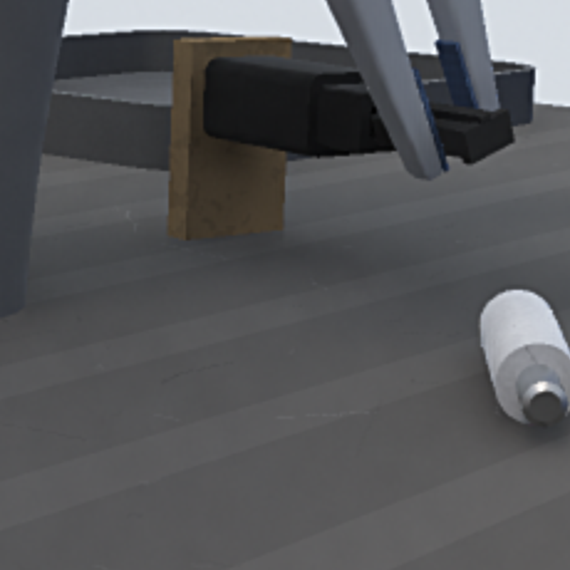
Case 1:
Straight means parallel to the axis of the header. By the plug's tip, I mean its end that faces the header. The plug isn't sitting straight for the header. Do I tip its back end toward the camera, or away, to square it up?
Away

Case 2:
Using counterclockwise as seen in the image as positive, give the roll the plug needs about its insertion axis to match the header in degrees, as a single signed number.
-19

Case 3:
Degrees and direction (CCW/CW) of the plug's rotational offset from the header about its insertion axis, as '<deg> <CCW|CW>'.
19 CCW

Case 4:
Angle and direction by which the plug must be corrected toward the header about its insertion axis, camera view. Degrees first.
19° clockwise
